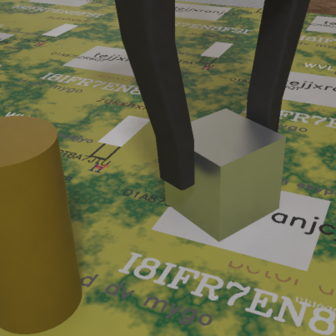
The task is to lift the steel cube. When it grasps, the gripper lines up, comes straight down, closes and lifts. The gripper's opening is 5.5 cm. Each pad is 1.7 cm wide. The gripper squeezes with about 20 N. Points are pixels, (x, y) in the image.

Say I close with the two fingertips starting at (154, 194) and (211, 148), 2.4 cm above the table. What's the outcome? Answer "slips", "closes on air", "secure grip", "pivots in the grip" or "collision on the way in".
collision on the way in
